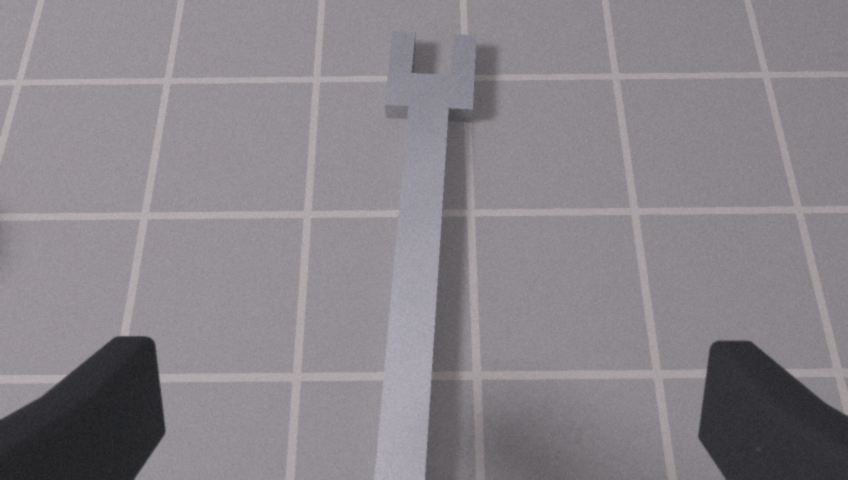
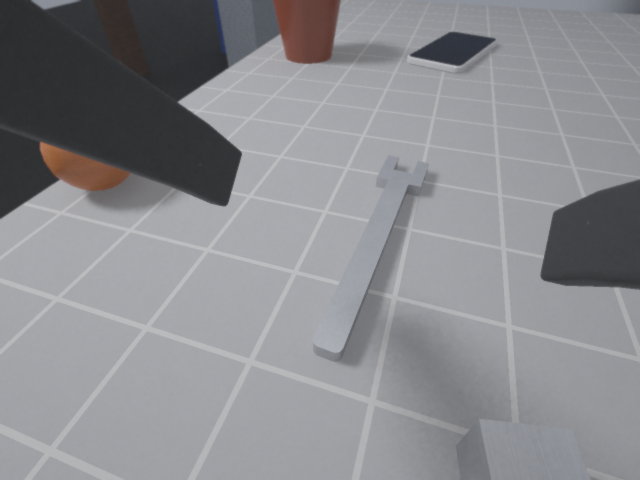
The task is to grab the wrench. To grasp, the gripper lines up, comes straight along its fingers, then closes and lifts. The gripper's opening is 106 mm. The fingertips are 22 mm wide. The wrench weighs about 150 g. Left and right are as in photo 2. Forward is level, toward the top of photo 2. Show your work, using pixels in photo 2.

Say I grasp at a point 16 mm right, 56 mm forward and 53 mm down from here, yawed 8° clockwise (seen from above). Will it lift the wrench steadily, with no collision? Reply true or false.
Open fingertips: (299, 193) and (480, 249)
Their height above the table: 13 mm
Way in: clear.
The fingers overlap it by 2 mm from their tips.
Width at the pads: 12 mm
Once gripped, the pads press on it about 5° from head-on.
Weight: about 150 g
Center of mass: (380, 225)
The pads can hold that.
Answer: true
